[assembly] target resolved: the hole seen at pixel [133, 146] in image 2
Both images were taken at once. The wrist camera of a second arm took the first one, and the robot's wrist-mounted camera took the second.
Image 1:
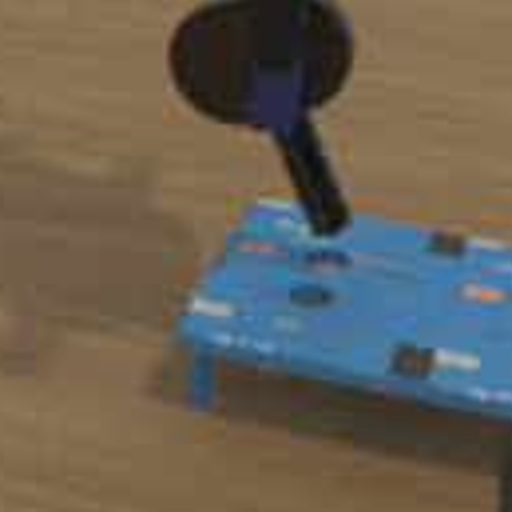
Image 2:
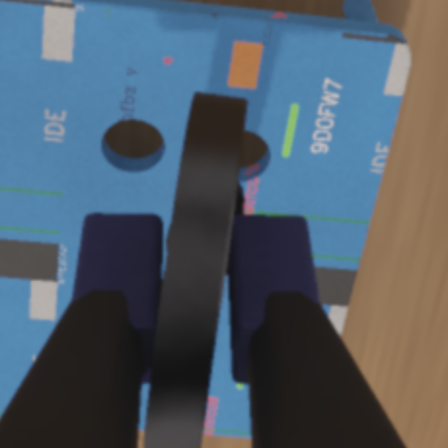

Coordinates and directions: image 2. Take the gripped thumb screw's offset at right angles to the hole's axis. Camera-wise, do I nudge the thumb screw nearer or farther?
nearer

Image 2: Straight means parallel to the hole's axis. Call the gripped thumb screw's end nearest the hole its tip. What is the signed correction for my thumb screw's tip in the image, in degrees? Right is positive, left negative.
-4°

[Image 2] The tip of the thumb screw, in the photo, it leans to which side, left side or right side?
right

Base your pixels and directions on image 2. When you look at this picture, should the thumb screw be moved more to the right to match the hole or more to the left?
left

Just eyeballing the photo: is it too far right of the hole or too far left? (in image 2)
It's too far right.

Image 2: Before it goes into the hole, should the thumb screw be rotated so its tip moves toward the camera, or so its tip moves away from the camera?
It should be rotated so its tip moves toward the camera.

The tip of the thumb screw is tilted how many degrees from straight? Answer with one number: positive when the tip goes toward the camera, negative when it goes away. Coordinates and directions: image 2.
-25°

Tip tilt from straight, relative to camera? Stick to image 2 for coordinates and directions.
25° away from the camera.
